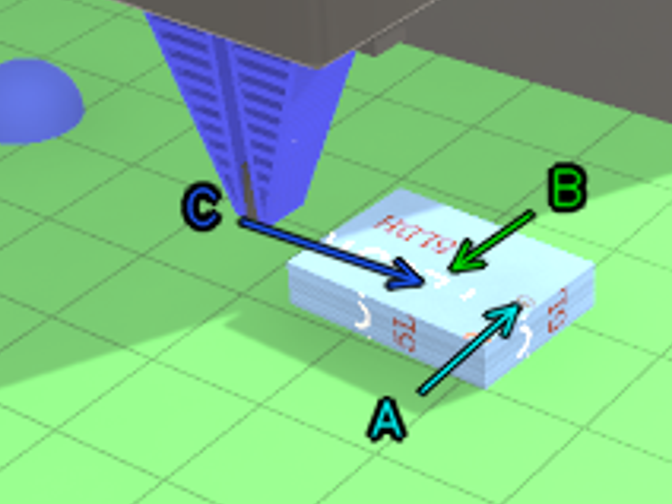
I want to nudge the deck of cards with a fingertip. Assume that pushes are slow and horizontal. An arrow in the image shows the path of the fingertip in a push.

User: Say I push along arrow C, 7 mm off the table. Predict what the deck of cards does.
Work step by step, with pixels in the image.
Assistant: The push goes from [242, 221] to [417, 281].
In the image, it goes mostly right.
The center of mass is at [440, 283]. Projected to the push's height, it's at [440, 288].
The push's line passes through the center of mass.
Pushing right, through the center of mass, slides it with almost no turn.
Answer: It slides along with almost no turn.
